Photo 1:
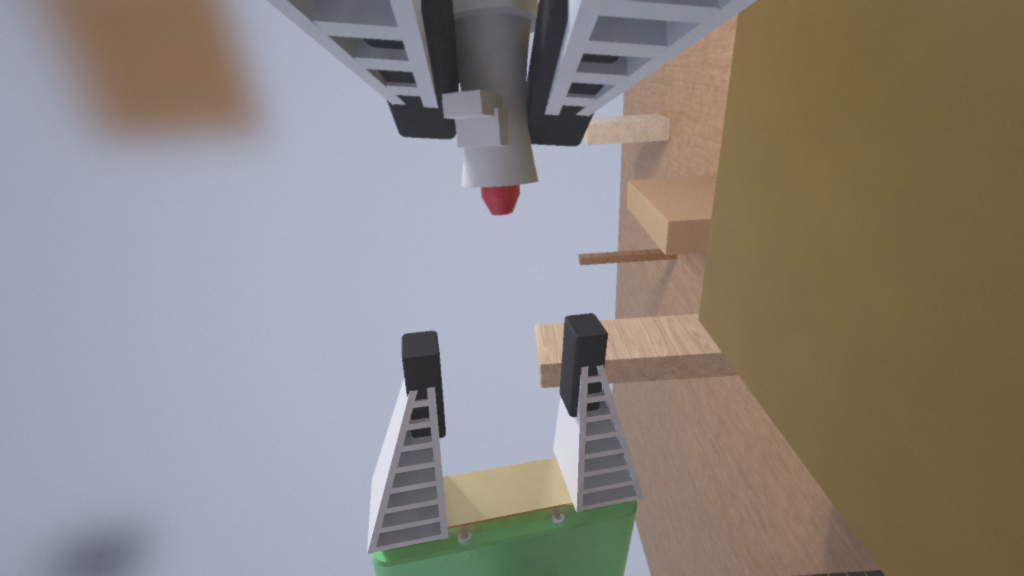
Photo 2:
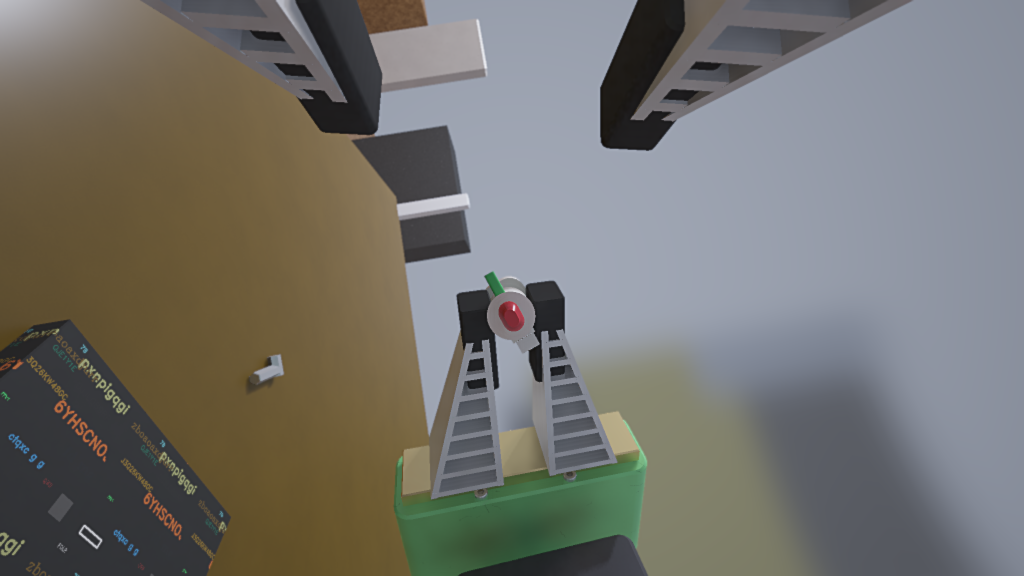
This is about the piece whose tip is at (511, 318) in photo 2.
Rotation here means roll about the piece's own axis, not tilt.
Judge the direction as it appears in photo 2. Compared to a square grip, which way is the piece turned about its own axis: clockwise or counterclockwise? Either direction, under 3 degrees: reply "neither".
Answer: Counterclockwise
